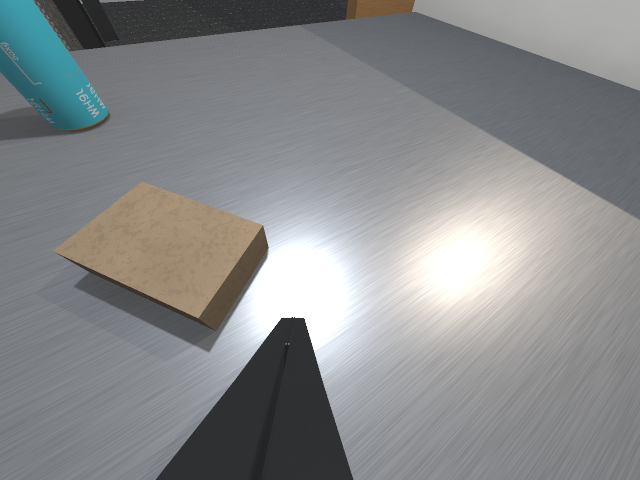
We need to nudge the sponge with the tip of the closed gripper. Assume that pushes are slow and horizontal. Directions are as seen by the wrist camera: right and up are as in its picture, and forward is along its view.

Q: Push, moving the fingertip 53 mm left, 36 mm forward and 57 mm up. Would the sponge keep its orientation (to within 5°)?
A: No

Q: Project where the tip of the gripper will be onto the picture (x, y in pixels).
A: (226, 234)

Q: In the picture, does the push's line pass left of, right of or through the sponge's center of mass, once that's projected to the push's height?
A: Right of it
